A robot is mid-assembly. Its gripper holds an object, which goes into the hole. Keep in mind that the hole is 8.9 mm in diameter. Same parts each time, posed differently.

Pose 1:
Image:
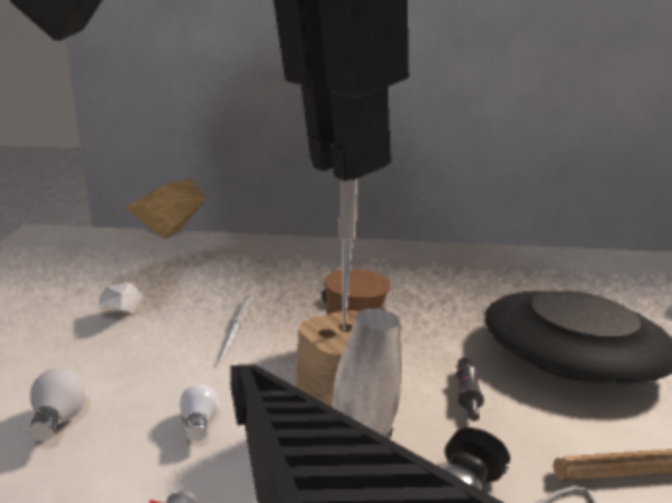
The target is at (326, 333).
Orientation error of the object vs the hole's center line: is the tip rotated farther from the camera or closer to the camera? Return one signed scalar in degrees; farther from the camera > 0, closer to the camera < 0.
-7
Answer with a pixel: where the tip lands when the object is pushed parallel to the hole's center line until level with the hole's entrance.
(343, 333)

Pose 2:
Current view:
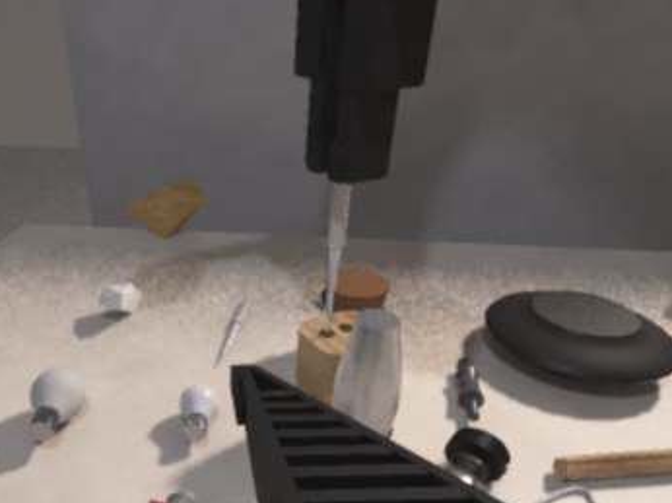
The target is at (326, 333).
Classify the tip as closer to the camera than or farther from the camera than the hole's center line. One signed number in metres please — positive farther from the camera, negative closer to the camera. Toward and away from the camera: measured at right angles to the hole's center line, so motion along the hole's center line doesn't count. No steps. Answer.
0.0000
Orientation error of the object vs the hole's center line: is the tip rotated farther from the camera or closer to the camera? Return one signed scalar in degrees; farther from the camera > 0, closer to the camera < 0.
0
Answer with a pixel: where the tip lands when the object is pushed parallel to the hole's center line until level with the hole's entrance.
(326, 333)

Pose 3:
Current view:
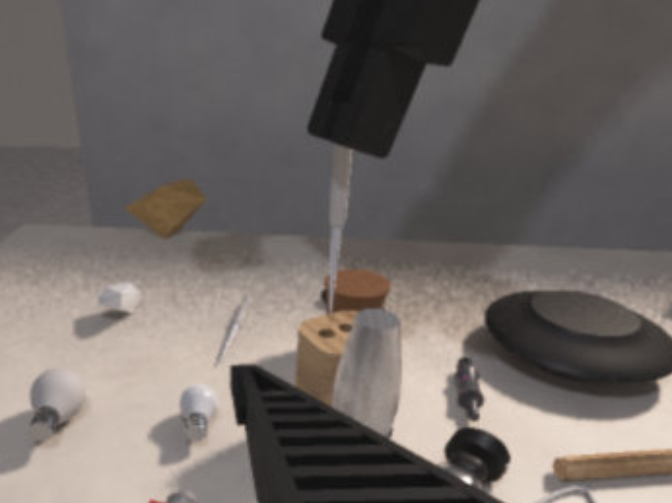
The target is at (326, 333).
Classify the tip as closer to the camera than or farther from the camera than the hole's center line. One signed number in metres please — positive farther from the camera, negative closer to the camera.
-0.0033
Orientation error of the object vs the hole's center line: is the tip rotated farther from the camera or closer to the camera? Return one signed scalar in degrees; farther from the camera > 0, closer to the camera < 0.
1
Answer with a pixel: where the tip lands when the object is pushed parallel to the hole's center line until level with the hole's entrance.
(327, 336)

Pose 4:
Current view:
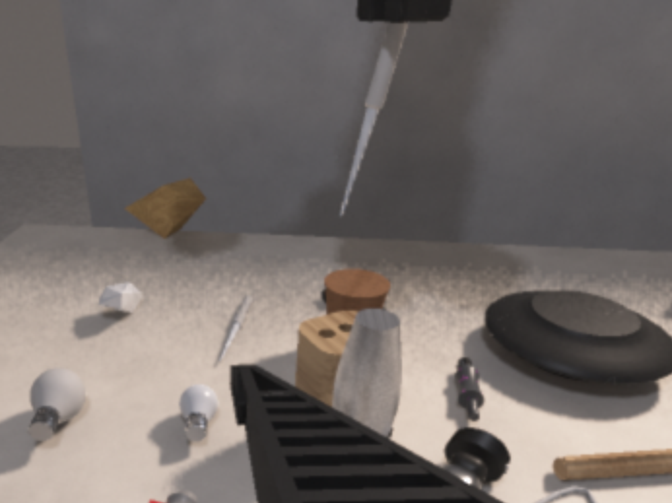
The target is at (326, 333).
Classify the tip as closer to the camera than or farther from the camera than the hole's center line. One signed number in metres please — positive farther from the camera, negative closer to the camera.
0.0071
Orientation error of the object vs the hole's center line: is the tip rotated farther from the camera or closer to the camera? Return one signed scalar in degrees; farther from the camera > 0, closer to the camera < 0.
-10
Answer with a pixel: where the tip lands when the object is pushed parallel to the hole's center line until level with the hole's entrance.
(329, 326)

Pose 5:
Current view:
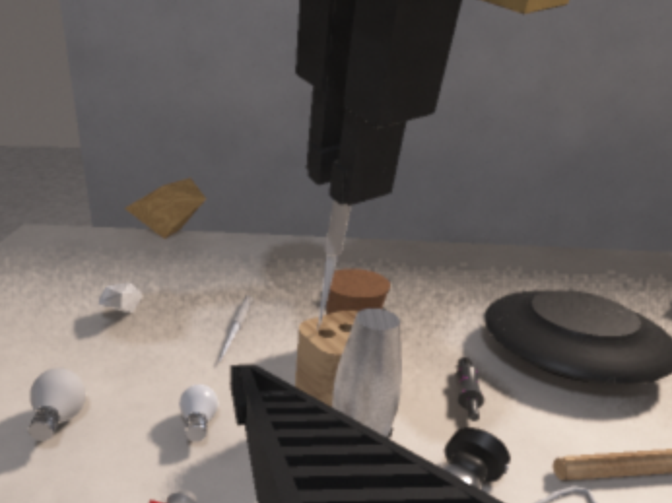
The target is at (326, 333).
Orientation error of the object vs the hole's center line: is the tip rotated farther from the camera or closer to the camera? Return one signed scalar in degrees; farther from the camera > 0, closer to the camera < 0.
10
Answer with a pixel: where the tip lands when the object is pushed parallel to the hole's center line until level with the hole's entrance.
(317, 332)

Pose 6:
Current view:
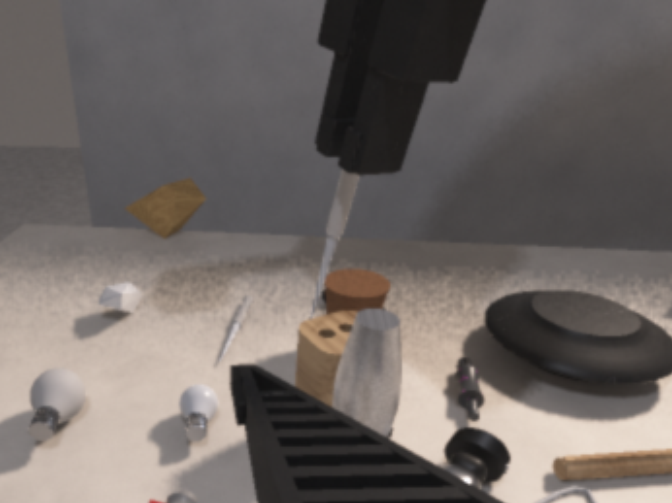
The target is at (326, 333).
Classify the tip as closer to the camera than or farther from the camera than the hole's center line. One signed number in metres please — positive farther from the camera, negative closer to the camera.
-0.0053
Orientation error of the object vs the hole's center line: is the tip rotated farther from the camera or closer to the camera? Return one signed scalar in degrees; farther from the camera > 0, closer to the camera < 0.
5
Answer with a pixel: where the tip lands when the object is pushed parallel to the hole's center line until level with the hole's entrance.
(309, 337)

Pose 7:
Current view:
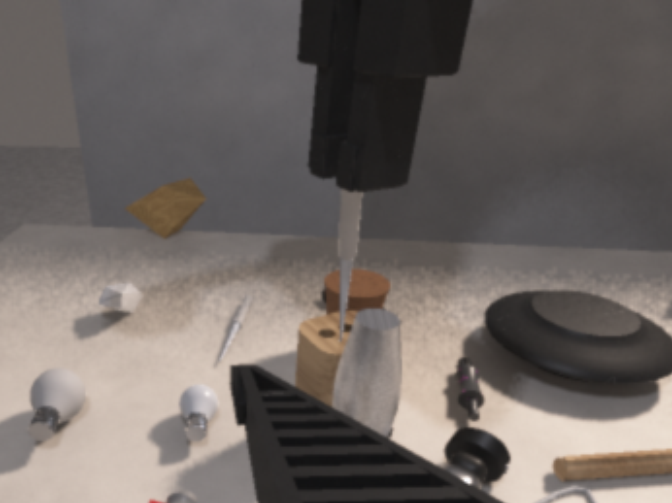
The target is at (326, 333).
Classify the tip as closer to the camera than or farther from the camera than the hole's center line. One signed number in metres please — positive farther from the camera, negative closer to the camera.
-0.0236
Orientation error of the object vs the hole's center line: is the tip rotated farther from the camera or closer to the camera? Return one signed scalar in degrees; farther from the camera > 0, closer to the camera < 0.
11
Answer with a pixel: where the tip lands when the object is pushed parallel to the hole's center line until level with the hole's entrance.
(338, 360)

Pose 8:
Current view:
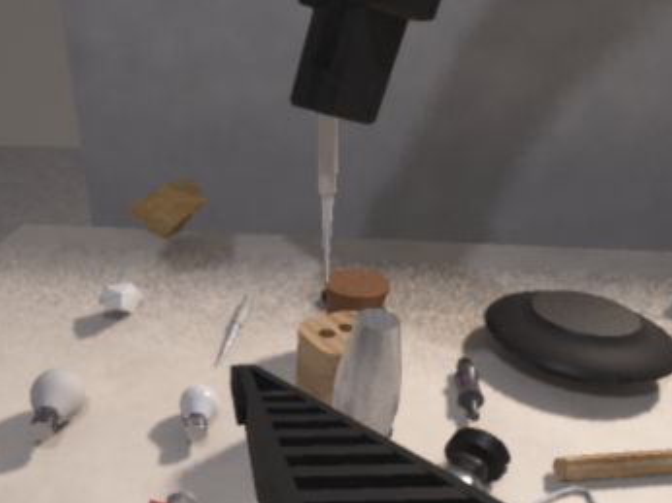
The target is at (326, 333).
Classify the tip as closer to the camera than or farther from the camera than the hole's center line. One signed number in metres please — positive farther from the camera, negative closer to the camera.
0.0040
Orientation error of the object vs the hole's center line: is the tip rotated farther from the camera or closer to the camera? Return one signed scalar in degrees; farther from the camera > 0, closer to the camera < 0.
8
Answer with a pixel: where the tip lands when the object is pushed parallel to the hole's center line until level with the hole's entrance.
(322, 328)
